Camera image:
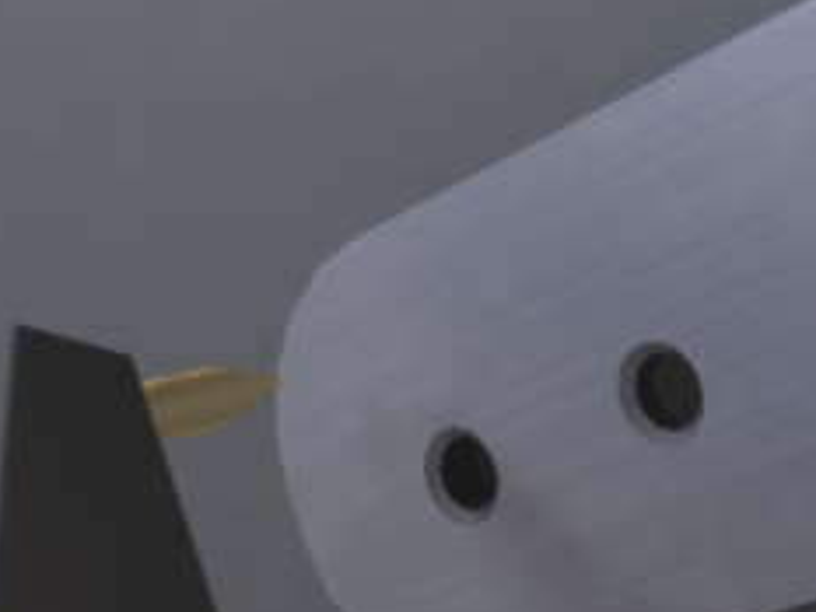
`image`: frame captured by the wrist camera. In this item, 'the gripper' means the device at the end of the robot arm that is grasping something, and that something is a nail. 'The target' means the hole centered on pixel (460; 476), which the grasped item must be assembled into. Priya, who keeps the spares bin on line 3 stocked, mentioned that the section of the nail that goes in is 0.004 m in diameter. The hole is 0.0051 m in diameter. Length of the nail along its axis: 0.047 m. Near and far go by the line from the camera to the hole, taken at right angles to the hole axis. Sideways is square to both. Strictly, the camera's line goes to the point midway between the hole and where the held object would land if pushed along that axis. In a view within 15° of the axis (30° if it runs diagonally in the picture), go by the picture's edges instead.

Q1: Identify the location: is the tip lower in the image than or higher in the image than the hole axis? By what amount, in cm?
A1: higher, 0.9 cm
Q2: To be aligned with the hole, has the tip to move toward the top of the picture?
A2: no
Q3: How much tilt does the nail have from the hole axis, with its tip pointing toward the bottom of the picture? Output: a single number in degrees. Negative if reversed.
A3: 0
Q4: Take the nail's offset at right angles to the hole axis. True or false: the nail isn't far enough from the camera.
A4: False
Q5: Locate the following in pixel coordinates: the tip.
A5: x=279, y=381
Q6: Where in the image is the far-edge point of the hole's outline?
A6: x=434, y=482
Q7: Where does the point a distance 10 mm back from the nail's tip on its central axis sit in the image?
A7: x=177, y=405
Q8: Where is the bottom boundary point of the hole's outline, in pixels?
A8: x=471, y=513
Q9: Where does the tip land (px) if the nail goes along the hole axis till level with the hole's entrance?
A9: x=358, y=363
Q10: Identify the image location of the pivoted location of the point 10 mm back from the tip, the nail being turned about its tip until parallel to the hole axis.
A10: x=177, y=405
